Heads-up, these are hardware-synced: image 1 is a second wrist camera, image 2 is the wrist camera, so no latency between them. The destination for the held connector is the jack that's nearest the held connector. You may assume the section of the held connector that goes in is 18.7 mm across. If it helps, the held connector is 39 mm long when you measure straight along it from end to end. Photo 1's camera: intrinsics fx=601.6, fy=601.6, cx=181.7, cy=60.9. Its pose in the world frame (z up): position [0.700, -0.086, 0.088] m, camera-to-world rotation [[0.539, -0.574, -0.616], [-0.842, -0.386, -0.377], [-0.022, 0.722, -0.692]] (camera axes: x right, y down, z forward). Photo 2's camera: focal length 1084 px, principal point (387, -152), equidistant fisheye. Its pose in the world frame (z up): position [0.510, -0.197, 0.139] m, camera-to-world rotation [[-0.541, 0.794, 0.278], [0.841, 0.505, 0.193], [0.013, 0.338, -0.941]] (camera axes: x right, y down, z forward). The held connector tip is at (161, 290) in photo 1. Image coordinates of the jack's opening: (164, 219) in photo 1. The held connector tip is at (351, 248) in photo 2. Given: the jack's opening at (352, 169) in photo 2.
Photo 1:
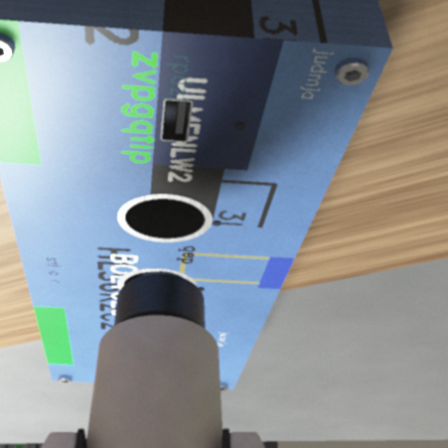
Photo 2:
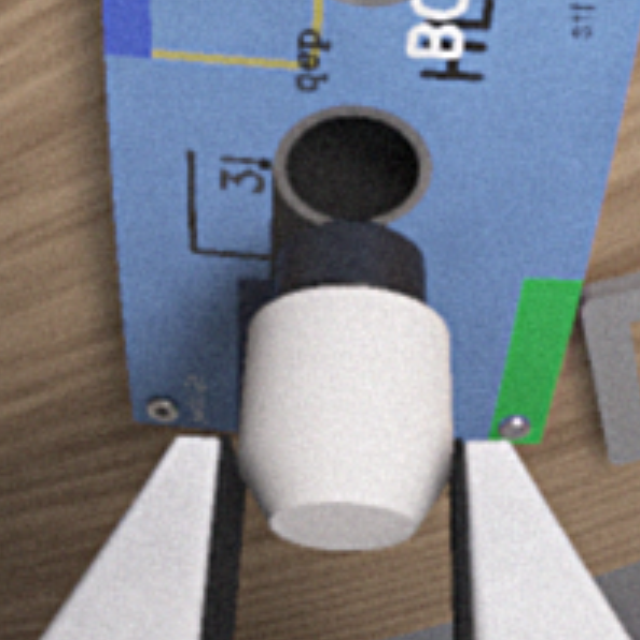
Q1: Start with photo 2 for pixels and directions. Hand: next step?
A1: Tilt the held connector's tail end 13° nearer to the camera, pivoting on its tip. Then push it straight in.
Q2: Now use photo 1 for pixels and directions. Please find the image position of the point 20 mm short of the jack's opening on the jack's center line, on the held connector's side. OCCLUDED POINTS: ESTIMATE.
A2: (161, 304)
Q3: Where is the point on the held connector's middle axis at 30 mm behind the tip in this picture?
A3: (155, 439)
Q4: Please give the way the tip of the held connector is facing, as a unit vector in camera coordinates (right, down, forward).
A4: [0.00, -0.54, 0.84]
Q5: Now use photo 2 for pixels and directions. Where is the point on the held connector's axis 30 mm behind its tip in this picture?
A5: (345, 458)
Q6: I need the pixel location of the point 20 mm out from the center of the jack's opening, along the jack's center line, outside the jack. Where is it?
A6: (350, 263)
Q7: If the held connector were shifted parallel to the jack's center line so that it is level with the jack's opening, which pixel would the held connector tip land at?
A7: (353, 169)
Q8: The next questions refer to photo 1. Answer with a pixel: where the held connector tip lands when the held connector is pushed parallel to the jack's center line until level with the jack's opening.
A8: (164, 219)
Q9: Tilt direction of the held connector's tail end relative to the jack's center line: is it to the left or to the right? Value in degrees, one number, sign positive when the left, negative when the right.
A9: 0
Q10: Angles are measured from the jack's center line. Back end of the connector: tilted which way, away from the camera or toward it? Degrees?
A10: Toward the camera, 13°
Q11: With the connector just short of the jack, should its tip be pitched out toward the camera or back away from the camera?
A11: Out toward the camera
